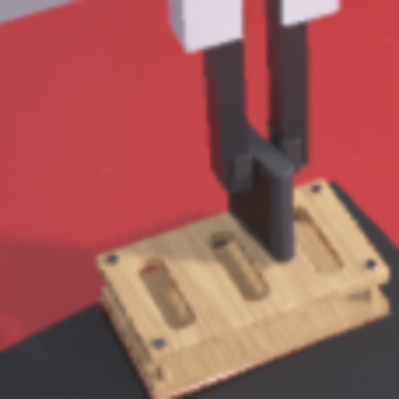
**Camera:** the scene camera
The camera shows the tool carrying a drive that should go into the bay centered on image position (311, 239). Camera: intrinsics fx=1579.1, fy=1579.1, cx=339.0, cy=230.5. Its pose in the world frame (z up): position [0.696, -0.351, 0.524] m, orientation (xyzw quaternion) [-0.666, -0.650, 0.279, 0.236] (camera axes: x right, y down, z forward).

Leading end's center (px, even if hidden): (261, 234)
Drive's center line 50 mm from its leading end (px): (257, 147)
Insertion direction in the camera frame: [0.00, 0.70, 0.71]
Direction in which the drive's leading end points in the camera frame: [-0.01, 0.70, 0.72]
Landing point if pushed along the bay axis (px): (261, 240)
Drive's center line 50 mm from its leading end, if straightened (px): (257, 146)

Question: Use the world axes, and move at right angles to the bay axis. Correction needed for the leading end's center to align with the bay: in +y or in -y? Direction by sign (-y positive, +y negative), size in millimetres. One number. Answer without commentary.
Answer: -21.1

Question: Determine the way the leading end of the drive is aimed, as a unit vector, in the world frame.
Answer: [0.03, -0.07, -1.00]

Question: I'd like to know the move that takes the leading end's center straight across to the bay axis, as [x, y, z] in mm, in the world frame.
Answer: [-0.8, 21.1, -1.4]

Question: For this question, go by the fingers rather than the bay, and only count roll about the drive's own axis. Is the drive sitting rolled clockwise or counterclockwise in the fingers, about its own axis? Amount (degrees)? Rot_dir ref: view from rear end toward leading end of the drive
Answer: Counterclockwise, 12°

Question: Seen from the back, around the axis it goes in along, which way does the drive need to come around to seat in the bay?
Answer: Clockwise

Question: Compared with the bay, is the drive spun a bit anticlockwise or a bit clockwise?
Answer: anticlockwise
